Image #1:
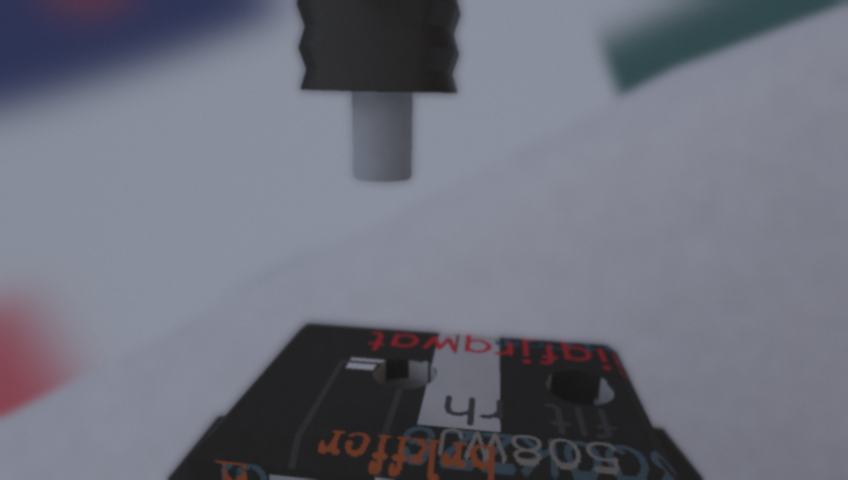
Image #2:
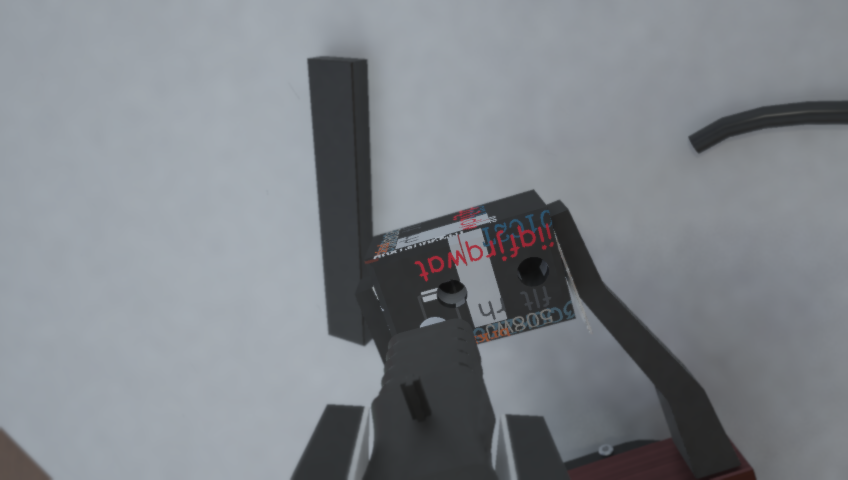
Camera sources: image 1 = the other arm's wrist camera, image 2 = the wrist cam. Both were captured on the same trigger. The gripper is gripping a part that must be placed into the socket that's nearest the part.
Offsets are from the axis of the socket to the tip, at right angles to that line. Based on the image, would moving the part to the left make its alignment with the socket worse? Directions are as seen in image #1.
Yes

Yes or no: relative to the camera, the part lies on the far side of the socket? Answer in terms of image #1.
Yes

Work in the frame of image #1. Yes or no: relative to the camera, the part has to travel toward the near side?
Yes

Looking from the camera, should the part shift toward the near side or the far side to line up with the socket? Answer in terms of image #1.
Near side
